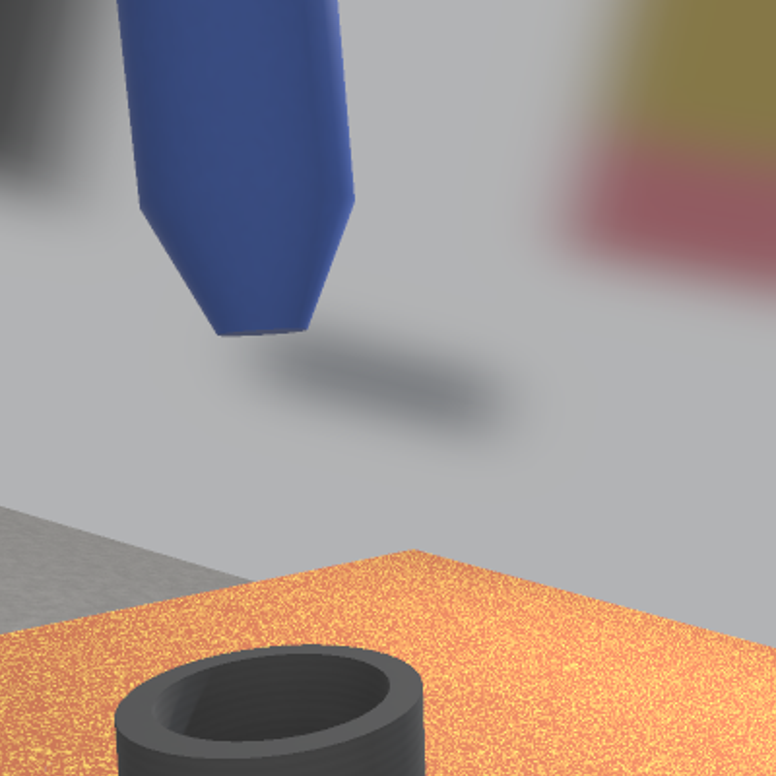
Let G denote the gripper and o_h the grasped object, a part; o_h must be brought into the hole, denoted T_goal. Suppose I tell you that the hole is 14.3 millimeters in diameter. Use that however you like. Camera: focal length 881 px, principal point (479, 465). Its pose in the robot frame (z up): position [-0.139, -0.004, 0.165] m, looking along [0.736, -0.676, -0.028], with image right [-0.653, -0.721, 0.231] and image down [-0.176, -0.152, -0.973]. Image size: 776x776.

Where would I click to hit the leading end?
(262, 332)
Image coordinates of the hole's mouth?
(274, 692)
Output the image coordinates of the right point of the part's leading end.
(307, 329)
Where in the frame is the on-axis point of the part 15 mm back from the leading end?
(239, 95)
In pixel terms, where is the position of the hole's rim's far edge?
(273, 655)
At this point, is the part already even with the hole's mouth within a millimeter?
no
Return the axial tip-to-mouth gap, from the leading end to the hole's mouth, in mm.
22.2 mm
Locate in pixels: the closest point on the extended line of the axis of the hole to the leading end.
(256, 329)
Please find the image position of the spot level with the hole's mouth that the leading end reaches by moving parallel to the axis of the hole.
(278, 660)
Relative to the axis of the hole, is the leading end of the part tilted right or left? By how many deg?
right, 3 degrees
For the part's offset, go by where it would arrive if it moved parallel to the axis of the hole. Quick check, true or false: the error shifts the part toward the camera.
False
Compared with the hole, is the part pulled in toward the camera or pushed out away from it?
Pushed out
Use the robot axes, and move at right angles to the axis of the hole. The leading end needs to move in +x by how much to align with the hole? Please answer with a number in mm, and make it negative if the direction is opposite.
-5.1
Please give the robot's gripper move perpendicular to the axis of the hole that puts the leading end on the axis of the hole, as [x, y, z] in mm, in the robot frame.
[-5.1, 3.1, -0.3]
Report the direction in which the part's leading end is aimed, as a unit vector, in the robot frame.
[-0.14, -0.28, -0.95]
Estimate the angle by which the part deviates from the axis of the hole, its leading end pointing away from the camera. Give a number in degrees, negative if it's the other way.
-1
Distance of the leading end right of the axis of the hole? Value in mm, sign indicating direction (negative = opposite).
0.4
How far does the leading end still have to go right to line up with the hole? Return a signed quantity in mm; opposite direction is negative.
-0.4
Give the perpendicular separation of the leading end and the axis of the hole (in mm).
6.0 mm
